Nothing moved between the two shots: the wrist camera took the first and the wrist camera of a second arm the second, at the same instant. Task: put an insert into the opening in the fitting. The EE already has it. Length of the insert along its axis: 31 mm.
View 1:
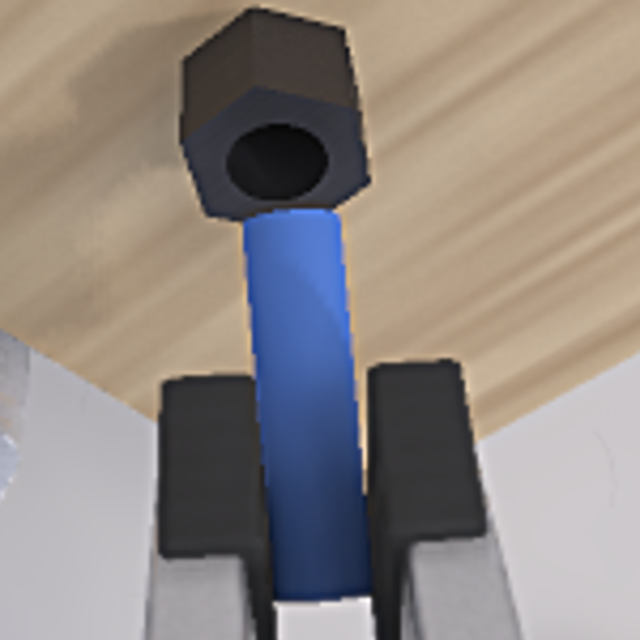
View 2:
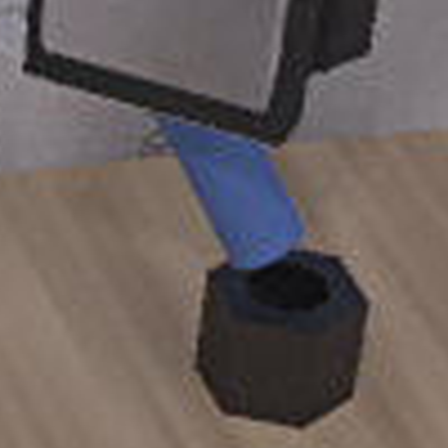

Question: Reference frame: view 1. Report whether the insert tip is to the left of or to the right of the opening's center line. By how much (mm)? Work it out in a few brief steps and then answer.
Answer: Tip at (291, 221), opening at (277, 163)
Gap along the axis ≈ 4.5 mm
Pushed straight in, it lands at (288, 185)
Its miss has a component of 10.0 px right
Scale that way ≈ 12.0 px/mm
Offset = 10.0 / 12.0 = 0.8 mm
=> right, 0.8 mm

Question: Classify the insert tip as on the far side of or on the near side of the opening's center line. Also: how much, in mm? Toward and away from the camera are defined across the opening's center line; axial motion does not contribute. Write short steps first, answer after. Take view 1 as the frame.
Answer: View 1: tip at (291, 221), opening at (277, 163)
View 2: tip at (267, 246), opening at (288, 287)
Let g be the gap along the axis, d the offset away from view 1's camera, and s the offset to the right in view 1
s ≈ 0.8 mm
In view 1 it looks 4.8 mm out along the axis: 0.64 g + 0.77 d = 4.8
In view 2 it looks -2.6 mm across the axis (right is positive): -0.98 d - 0.22 s = -2.6
Solving: g = 4.5 mm, d = 2.5 mm
=> far side, 2.5 mm

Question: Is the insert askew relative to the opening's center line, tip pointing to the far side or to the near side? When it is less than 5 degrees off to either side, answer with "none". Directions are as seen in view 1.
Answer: near side

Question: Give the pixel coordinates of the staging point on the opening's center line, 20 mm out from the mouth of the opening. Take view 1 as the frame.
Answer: (288, 340)

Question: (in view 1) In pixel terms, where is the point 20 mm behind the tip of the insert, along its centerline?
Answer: (312, 465)

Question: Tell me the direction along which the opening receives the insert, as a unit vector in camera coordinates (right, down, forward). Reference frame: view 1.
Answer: [-0.09, -0.80, 0.60]

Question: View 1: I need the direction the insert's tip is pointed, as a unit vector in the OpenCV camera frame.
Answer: [-0.09, -0.99, 0.04]

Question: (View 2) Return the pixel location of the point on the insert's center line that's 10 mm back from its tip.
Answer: (223, 160)

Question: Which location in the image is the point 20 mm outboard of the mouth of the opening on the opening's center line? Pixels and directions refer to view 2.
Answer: (316, 112)

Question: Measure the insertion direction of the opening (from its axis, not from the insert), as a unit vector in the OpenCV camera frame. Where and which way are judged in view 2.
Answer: [-0.11, 0.70, 0.70]

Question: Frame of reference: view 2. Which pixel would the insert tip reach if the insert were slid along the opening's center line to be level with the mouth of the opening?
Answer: (262, 284)

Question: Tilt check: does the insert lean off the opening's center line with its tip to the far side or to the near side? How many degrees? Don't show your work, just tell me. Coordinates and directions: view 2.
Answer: near side, 7 degrees

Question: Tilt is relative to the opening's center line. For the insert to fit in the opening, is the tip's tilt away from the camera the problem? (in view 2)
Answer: No
